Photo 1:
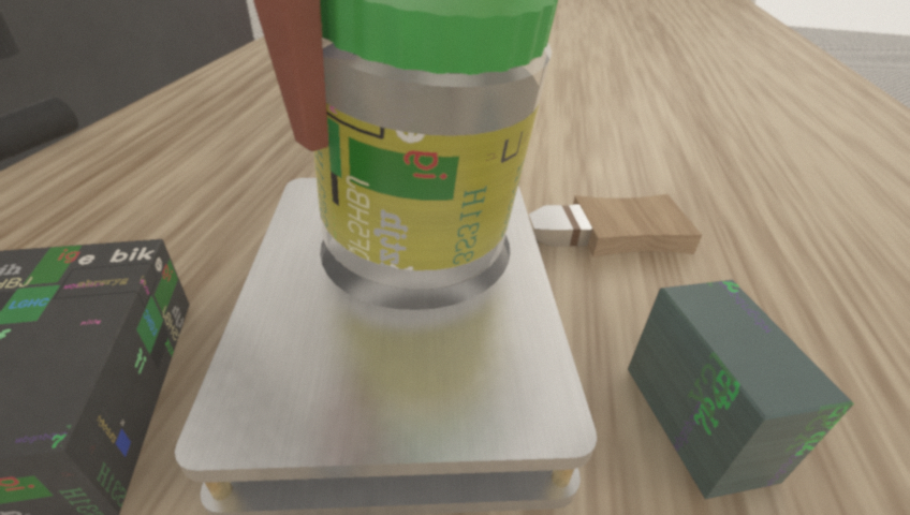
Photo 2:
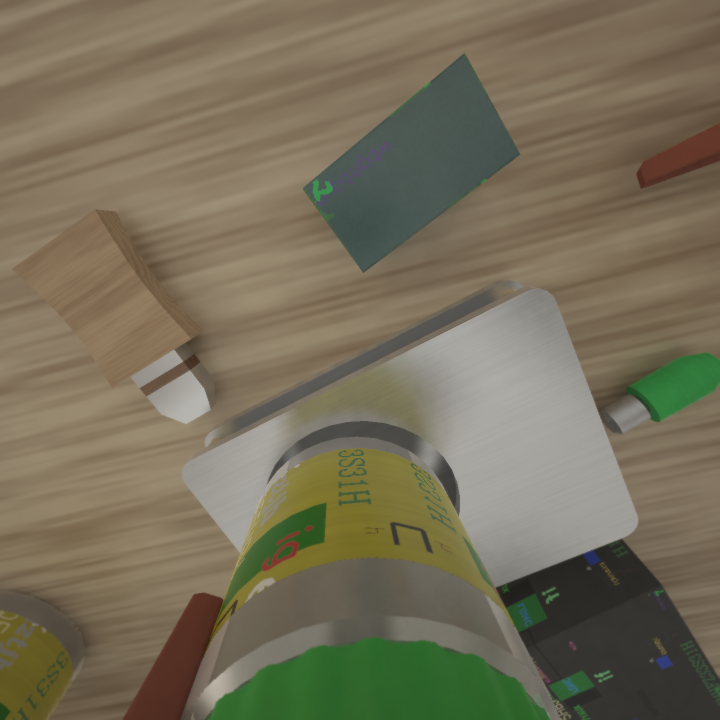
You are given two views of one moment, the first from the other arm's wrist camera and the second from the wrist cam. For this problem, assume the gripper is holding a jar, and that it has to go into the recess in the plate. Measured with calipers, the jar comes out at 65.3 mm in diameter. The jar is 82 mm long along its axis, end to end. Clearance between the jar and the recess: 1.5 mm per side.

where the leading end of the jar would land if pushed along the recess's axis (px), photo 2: [354, 514]
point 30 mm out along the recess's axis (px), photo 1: [415, 169]
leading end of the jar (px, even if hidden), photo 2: [354, 525]
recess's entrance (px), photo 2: [362, 509]
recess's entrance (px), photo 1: [416, 243]
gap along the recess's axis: 5.3 mm
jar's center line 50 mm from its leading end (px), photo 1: [425, 96]
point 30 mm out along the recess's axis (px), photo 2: [362, 583]
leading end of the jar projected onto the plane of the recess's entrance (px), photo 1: [414, 238]
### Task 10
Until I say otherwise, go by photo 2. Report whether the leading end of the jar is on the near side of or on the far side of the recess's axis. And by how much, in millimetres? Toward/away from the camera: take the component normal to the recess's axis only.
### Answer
far side, 2.2 mm
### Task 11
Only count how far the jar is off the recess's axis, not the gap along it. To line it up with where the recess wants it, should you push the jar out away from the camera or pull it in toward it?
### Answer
Pull in
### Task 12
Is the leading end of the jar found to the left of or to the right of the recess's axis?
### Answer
left
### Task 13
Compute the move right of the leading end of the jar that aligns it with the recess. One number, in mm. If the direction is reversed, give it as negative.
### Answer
2.7
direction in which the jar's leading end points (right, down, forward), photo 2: [-0.05, -0.20, 0.98]
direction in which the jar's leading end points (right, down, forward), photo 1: [-0.12, 0.72, 0.69]
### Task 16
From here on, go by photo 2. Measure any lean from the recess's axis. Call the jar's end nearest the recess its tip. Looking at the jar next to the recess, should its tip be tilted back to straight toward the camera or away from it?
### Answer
Its tip should be tilted back toward the camera.
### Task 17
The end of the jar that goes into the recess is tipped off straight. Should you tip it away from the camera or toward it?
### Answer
toward
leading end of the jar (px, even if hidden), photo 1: [414, 226]
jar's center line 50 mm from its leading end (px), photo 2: [363, 673]
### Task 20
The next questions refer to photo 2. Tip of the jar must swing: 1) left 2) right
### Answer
2
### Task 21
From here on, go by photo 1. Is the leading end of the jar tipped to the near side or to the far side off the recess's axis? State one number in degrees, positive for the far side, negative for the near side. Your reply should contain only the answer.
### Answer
5.8
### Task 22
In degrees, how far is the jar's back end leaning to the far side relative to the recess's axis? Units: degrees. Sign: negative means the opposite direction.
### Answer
-5.8
